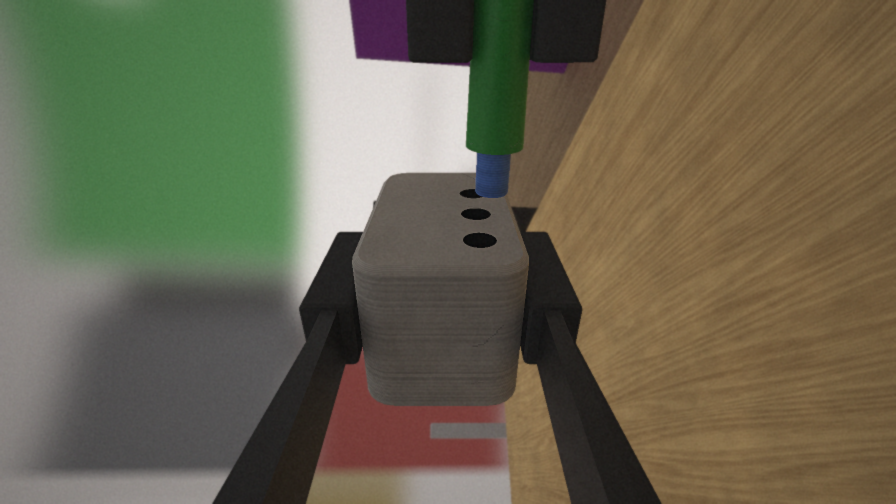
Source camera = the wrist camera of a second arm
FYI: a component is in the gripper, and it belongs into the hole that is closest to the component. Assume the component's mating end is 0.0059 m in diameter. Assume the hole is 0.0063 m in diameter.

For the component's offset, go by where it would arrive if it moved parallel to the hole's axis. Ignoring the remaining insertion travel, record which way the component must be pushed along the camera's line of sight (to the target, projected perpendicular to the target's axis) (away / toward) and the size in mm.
Toward, 3.4 mm
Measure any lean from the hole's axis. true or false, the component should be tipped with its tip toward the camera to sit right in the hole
true
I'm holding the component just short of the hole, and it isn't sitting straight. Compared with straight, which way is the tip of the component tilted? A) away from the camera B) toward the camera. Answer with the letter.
A
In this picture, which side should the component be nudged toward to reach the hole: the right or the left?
It should be nudged toward the left.
